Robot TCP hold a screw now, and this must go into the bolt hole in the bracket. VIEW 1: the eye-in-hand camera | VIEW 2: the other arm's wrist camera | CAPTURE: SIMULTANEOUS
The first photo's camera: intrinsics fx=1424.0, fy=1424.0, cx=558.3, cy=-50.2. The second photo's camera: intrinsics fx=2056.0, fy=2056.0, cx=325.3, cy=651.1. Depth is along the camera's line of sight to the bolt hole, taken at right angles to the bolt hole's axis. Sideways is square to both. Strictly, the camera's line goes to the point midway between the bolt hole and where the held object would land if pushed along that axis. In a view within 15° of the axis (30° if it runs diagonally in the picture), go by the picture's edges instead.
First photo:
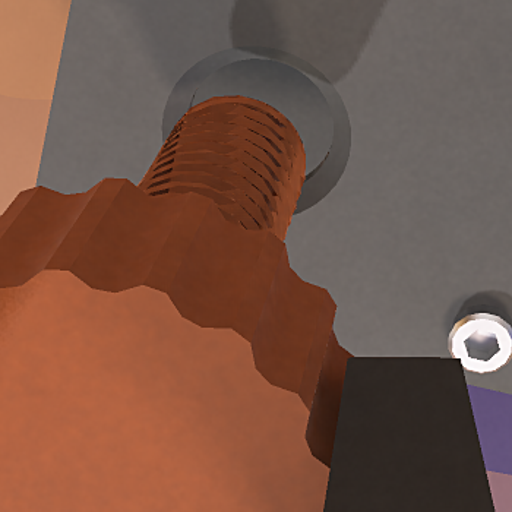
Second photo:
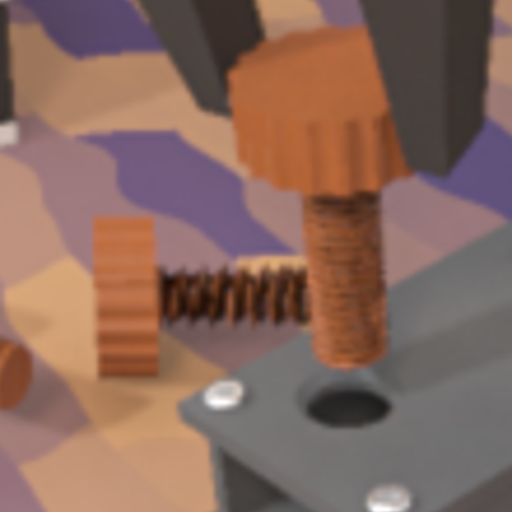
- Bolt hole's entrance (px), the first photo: (256, 134)
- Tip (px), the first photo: (237, 158)
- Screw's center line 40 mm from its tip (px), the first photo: (97, 451)
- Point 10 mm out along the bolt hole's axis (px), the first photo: (234, 183)
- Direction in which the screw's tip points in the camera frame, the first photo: [-0.02, -0.28, 0.96]
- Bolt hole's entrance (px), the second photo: (349, 395)
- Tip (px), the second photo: (351, 348)
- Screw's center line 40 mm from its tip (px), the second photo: (335, 108)
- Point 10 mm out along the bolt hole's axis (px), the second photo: (346, 341)
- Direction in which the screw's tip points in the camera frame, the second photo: [0.06, 0.73, 0.68]
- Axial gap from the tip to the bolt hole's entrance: 7.9 mm
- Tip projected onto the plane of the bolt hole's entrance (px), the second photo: (354, 391)
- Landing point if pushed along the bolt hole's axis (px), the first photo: (255, 121)

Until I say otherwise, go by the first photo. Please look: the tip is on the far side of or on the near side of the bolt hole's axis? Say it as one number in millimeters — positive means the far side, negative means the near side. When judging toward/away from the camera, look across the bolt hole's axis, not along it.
-1.1

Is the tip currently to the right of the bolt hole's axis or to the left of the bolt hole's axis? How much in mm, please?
Left, 0.6 mm

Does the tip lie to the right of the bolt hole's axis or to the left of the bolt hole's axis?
Left

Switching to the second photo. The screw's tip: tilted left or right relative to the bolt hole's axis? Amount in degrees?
0.0°

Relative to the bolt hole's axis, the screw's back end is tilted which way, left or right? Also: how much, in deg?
0.0°
